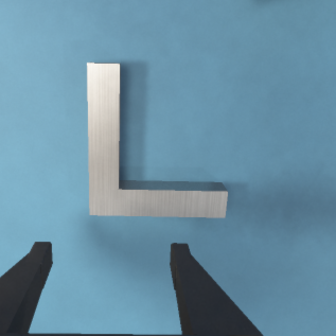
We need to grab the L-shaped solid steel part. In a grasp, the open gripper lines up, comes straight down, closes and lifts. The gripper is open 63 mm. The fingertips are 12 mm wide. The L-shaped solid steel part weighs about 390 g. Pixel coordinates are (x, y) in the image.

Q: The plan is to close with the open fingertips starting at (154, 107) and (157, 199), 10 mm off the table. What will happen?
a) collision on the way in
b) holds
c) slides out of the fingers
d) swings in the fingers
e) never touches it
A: a
